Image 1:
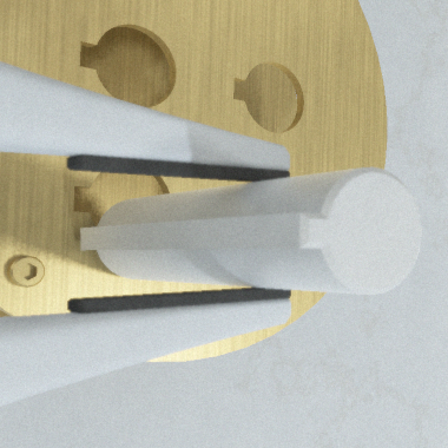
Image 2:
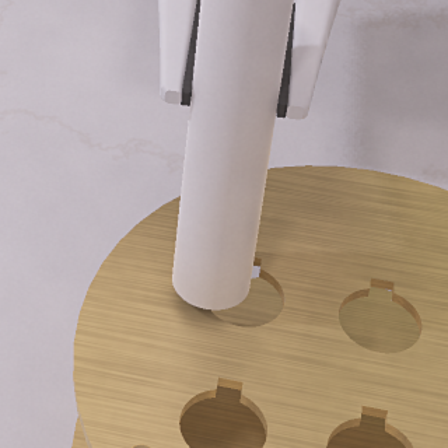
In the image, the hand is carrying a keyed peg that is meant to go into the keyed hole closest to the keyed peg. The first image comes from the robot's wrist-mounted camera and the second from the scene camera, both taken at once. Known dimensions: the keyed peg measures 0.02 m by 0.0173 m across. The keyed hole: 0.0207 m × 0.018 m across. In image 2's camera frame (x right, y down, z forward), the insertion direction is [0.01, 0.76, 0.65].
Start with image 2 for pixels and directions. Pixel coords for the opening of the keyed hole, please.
[244, 295]
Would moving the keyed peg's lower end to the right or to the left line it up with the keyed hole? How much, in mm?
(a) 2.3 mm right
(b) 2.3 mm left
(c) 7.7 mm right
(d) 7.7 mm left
c
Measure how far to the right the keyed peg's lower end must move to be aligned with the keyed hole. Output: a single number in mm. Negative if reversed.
+7.7
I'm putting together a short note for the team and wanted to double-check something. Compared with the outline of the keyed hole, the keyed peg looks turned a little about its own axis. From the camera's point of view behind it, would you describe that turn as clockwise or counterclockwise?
Counterclockwise
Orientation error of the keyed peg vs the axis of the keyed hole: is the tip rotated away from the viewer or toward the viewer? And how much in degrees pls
4.7 deg toward
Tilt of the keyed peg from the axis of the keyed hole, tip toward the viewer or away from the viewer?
toward
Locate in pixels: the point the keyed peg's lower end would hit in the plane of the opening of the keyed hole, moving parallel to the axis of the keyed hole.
[209, 290]
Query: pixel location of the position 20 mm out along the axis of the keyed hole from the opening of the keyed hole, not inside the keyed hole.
[253, 234]
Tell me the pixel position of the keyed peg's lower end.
[210, 284]
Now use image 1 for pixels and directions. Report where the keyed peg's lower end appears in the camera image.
[136, 239]
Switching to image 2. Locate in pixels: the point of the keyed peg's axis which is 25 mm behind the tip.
[221, 200]
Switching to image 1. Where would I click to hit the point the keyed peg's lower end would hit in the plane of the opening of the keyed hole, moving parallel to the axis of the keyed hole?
[132, 239]
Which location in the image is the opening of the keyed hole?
[131, 203]
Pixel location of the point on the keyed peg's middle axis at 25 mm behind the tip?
[188, 237]
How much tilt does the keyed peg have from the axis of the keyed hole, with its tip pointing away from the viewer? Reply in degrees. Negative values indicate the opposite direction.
+4.7
